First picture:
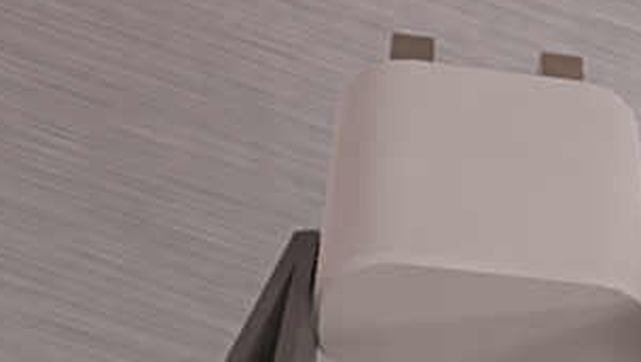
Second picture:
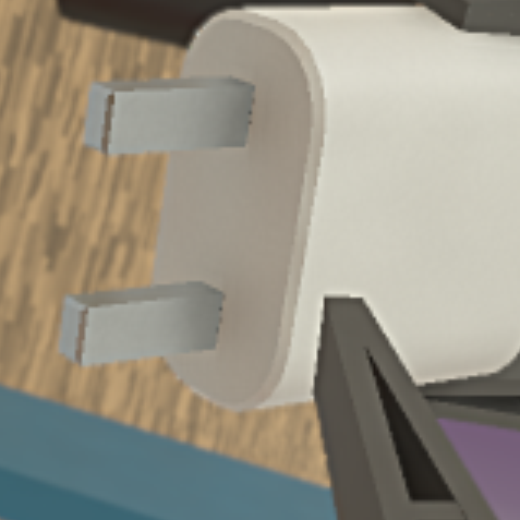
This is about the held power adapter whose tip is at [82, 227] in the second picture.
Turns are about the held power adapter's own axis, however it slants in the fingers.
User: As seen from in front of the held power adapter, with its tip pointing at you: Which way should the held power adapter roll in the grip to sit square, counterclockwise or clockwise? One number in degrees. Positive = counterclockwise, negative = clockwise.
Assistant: -9
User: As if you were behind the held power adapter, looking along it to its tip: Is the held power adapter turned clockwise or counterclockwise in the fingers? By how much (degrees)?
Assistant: clockwise, 9°
